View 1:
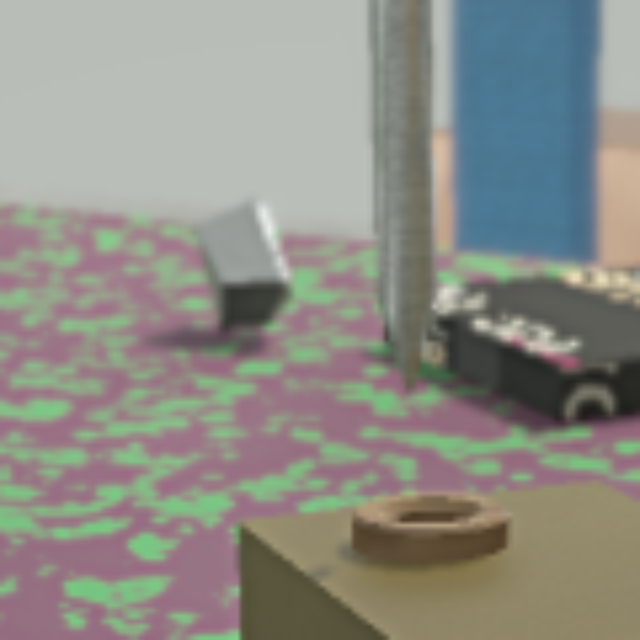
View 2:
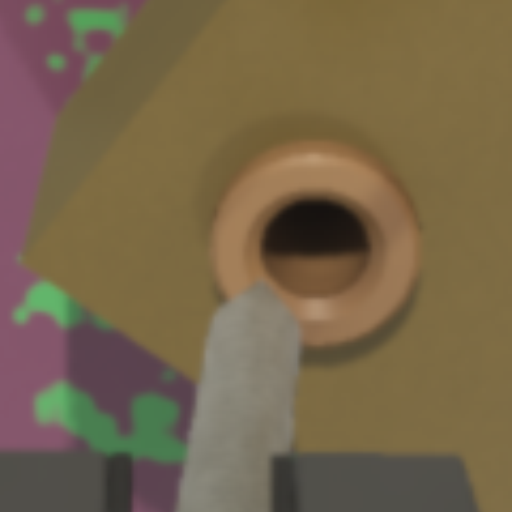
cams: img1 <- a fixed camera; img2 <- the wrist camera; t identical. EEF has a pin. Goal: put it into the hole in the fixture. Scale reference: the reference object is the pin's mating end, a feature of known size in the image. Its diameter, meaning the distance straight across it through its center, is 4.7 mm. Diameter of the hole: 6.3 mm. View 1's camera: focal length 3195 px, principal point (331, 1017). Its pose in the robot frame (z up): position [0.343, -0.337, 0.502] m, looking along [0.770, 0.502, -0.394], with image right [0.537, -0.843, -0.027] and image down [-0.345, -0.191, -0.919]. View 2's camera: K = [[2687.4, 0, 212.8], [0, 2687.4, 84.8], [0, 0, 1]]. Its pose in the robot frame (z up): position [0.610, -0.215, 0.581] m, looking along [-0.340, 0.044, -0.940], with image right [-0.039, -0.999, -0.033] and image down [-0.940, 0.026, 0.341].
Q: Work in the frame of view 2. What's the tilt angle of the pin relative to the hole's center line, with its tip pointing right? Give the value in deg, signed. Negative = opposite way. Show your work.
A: Tip at (262, 285)
20 mm back along its center line: (239, 446)
If it were straight, that would be at (255, 461)
The difference has a component of 15.9 px left
At about 21.42 px/mm, that's 15.9 / 21.42 = 0.7 mm
Its tail end leans asin(0.7 / 20) = 2° that way, so its tip points right
=> 2
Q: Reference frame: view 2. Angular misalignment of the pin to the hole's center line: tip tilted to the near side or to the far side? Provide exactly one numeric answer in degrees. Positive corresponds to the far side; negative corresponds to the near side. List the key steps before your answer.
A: Tip at (262, 285)
20 mm back along its center line: (239, 446)
If it were straight, that would be at (255, 461)
The difference has a component of 14.6 px to the near side
At about 19.13 px/mm, that's 14.6 / 19.13 = 0.8 mm
Its tail end leans asin(0.8 / 20) = 2° that way, so its tip points to the far side
=> 2
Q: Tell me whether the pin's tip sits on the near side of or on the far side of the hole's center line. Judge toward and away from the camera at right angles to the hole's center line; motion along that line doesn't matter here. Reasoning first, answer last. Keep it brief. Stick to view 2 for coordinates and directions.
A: View 2: tip at (262, 285), hole at (315, 255)
View 1: tip at (410, 390), hole at (430, 509)
Let g be the gap along the axis, d the offset away from view 2's camera, and s the offset to the right in view 2
s ≈ -2.9 mm
In view 2 it looks 1.6 mm out along the axis: 0.4 g + 0.92 d + 0.02 s = 1.6
In view 1 it looks 9.1 mm out along the axis: 0.97 g - 0.2 d - 0.14 s = 9.1
Solving: g = 8.6 mm, d = -1.9 mm
=> Near side
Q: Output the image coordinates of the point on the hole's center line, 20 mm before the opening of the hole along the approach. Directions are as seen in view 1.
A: (426, 244)
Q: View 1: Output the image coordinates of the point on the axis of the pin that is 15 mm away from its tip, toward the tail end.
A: (404, 188)
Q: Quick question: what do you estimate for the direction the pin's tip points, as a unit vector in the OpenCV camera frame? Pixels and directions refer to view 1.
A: [0.04, 0.94, 0.34]
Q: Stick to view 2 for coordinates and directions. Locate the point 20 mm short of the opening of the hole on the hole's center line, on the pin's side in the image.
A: (316, 415)
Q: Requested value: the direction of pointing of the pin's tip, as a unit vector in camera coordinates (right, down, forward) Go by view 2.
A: [0.07, -0.30, 0.95]
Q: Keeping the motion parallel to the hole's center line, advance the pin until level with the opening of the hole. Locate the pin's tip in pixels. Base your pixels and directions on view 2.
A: (264, 223)
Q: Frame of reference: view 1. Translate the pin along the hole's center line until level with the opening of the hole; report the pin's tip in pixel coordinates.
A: (412, 500)
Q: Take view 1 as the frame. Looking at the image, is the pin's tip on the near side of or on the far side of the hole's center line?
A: Far side
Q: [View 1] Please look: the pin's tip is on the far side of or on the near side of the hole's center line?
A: Far side
